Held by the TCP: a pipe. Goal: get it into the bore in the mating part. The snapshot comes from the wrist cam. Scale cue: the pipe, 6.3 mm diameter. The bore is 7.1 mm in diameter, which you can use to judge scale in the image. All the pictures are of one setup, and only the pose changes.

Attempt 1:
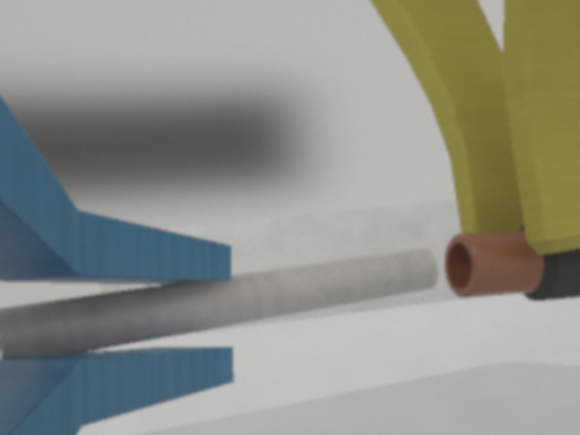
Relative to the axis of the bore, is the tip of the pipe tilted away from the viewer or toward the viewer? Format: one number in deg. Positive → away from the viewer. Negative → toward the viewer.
4

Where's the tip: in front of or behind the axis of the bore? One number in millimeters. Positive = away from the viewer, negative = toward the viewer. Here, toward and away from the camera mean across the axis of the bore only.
1
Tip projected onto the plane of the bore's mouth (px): (454, 266)
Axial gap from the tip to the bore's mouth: 5 mm

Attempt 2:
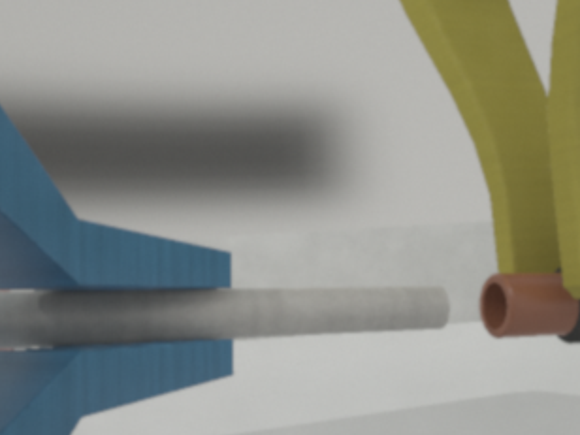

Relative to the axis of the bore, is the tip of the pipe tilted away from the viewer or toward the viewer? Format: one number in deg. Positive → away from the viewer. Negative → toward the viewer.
0

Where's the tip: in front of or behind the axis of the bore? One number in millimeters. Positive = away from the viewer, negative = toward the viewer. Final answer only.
0
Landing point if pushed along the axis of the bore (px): (494, 305)
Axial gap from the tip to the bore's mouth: 9 mm

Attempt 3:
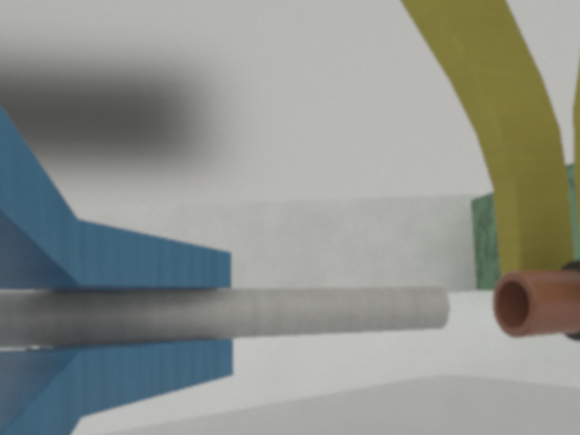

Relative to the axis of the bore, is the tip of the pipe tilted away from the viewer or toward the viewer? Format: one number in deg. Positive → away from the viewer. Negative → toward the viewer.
-10

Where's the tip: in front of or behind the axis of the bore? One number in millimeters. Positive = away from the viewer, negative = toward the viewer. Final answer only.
6
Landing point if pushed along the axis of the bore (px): (486, 305)
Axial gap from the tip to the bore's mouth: 9 mm

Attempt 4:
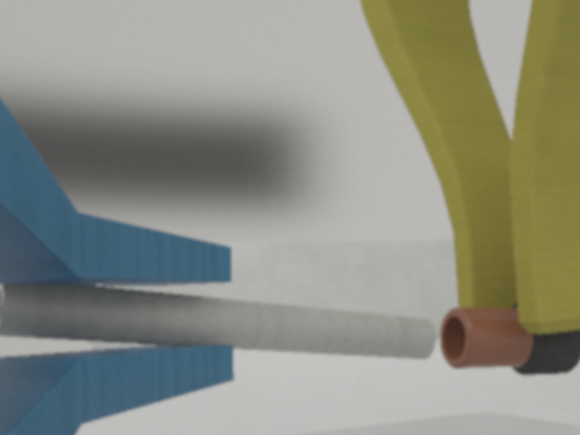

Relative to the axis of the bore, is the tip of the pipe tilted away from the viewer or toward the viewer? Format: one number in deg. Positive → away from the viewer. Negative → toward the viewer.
5

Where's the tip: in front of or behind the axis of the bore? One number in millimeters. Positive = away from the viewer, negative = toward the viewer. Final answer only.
-4
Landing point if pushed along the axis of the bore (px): (468, 338)
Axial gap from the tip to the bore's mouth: 8 mm

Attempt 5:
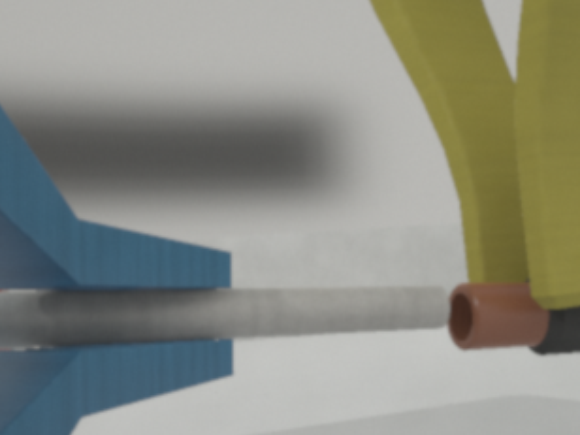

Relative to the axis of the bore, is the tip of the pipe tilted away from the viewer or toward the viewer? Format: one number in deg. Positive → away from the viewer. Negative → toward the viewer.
0

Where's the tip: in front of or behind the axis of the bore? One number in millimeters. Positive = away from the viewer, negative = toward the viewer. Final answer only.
1
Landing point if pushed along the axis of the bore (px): (457, 306)
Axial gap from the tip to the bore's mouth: 3 mm

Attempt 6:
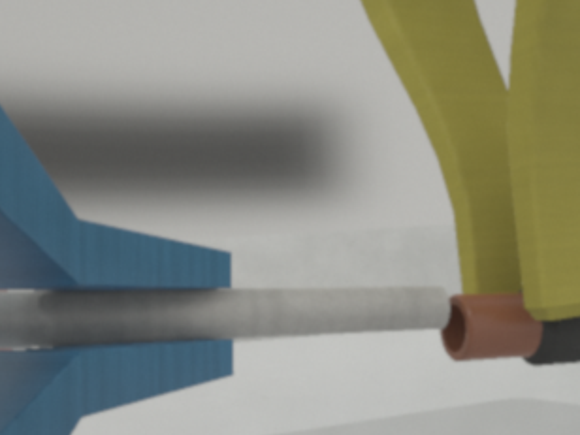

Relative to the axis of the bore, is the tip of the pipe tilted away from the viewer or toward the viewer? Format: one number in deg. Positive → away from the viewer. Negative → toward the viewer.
0
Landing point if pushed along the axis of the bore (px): (453, 307)
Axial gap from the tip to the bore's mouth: 2 mm

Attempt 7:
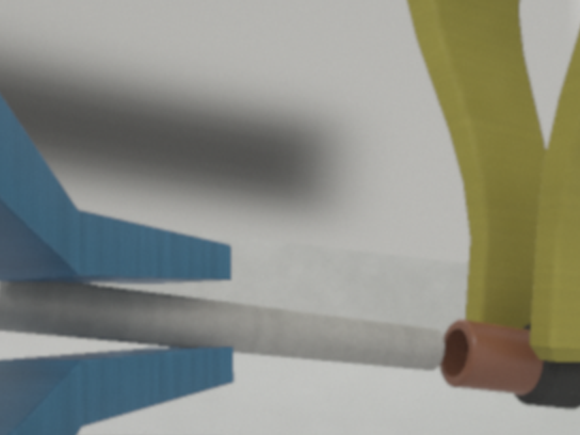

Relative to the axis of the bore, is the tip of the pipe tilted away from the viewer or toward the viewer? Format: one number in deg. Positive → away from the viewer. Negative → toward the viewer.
1

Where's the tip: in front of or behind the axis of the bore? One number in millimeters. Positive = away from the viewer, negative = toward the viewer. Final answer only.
3
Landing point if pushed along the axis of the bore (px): (442, 351)
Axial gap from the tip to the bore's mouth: 2 mm

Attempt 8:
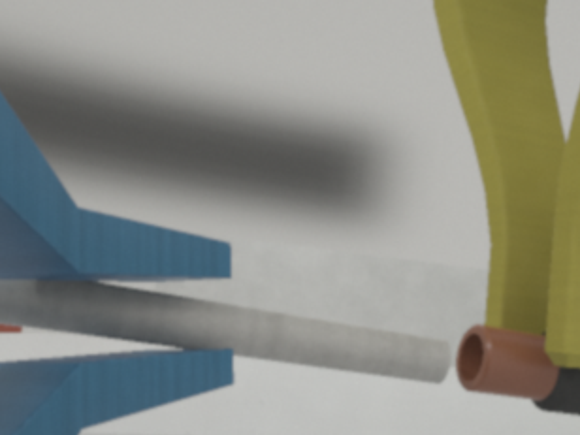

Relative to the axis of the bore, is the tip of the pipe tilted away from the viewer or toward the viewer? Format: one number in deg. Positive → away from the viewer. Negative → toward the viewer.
-2

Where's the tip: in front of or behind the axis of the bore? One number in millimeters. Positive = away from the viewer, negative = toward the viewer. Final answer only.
0
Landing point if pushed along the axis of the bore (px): (469, 366)
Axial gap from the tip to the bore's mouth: 5 mm
